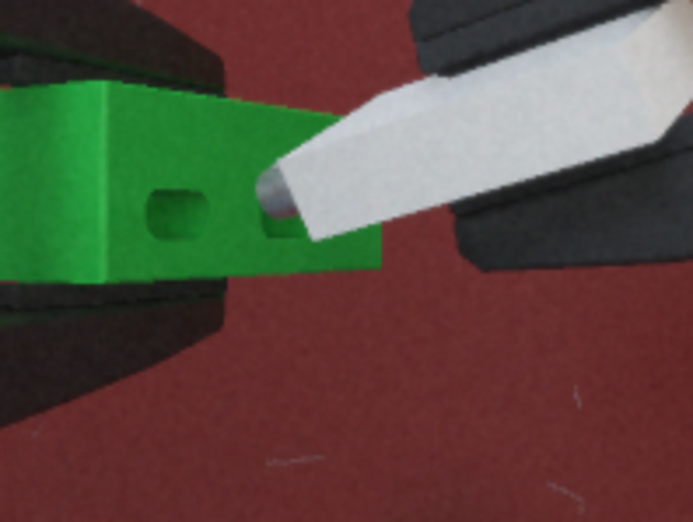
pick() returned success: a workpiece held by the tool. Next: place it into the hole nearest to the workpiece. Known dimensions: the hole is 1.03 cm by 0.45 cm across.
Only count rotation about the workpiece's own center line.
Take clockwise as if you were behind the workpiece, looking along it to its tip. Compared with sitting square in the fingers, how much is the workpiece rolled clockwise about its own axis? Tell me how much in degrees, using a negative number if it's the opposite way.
-22
